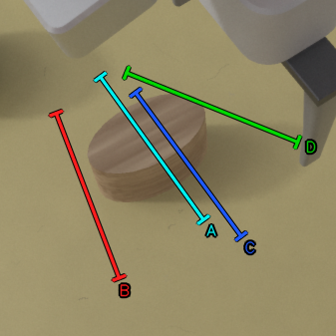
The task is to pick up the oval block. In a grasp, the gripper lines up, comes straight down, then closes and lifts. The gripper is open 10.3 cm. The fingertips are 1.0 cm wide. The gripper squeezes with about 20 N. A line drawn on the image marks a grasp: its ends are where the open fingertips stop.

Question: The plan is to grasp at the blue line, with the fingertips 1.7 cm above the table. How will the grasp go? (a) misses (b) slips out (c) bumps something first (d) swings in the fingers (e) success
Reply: e
